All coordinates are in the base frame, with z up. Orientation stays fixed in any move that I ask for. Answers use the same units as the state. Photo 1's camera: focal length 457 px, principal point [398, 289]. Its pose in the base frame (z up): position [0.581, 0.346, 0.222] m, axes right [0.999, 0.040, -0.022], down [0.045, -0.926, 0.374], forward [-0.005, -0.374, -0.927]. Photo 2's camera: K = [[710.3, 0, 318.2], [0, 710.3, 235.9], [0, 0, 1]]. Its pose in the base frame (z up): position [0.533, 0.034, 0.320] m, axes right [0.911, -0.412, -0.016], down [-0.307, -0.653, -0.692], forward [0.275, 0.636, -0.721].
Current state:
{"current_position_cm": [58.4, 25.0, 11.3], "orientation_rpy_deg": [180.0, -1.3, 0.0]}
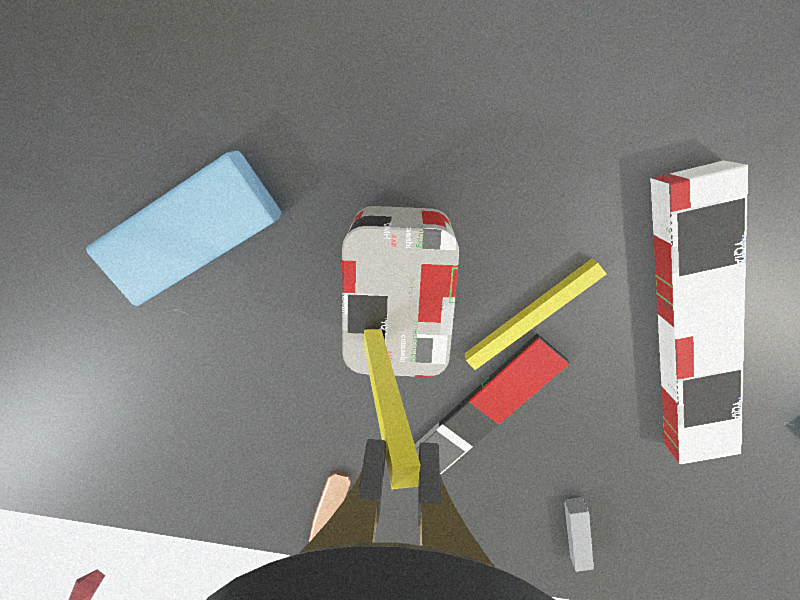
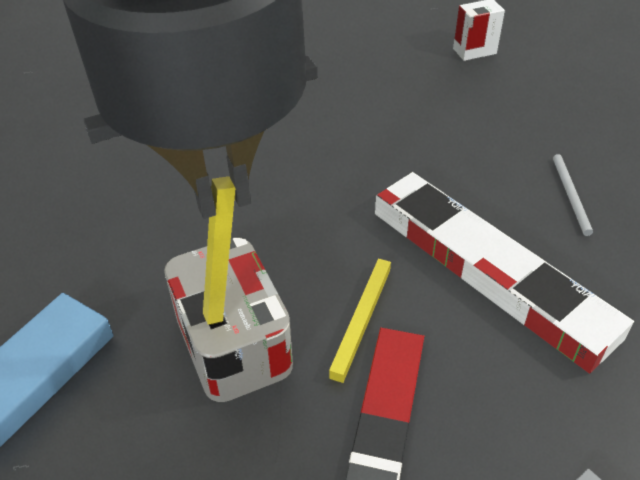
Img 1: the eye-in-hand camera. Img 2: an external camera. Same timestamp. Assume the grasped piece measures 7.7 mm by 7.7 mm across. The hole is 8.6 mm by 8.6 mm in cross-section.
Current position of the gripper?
[58.4, 25.0, 11.3]
